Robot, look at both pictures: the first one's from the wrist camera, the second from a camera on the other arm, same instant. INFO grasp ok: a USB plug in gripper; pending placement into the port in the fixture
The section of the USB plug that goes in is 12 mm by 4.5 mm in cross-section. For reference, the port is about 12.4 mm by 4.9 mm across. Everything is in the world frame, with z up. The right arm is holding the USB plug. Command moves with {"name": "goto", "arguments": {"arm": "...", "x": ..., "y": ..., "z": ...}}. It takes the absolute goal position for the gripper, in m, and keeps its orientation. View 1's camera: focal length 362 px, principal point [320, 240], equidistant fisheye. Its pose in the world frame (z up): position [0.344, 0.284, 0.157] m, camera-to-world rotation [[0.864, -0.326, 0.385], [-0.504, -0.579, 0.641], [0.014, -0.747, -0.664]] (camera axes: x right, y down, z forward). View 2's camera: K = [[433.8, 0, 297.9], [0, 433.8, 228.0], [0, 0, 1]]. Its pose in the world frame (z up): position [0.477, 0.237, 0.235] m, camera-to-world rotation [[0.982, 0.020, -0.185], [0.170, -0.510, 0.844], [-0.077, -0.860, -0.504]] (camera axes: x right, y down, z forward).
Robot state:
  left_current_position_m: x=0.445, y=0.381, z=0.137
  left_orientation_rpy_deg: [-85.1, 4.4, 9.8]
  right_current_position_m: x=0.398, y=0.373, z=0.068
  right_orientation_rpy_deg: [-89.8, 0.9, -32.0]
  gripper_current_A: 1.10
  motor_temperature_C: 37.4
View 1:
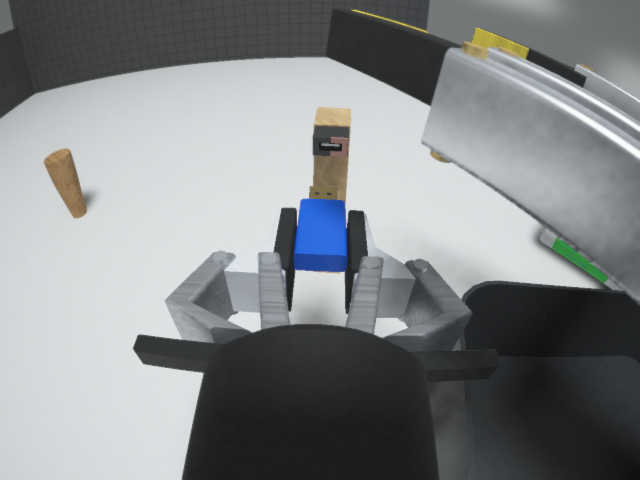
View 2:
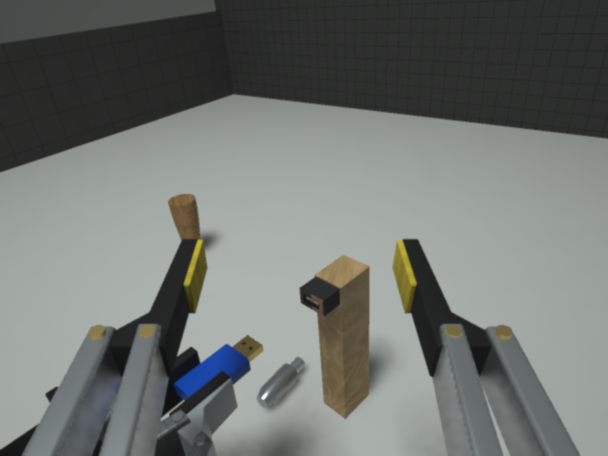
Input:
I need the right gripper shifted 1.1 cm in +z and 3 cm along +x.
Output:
{"name": "goto", "arguments": {"arm": "right", "x": 0.428, "y": 0.373, "z": 0.079}}

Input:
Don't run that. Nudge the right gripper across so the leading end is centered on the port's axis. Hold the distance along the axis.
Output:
{"name": "goto", "arguments": {"arm": "right", "x": 0.399, "y": 0.373, "z": 0.068}}
